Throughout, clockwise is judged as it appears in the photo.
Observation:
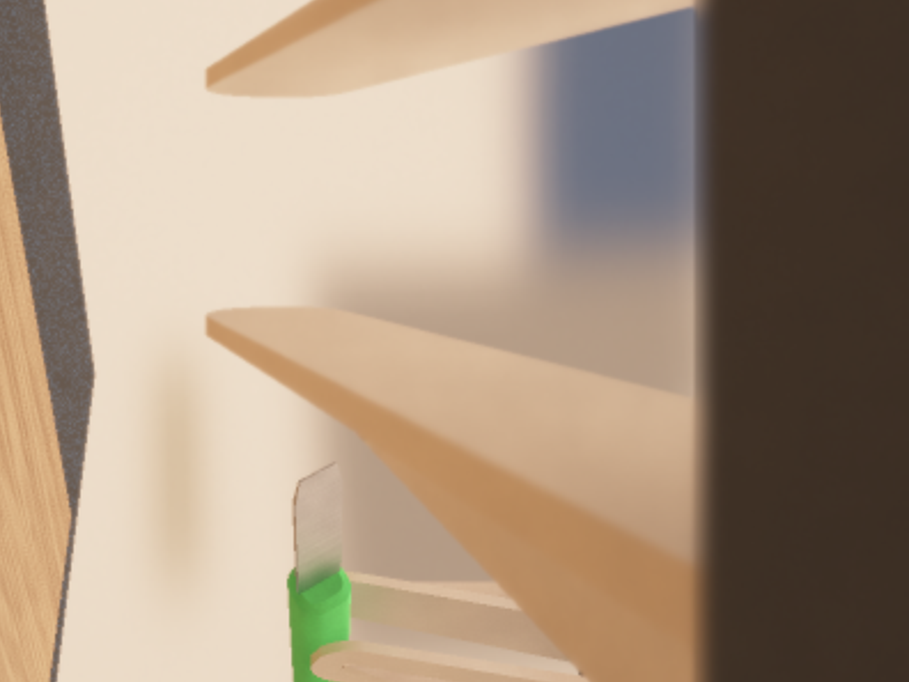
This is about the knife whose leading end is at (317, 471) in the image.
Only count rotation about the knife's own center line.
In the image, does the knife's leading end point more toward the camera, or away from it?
Toward
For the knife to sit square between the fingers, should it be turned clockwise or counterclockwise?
Clockwise
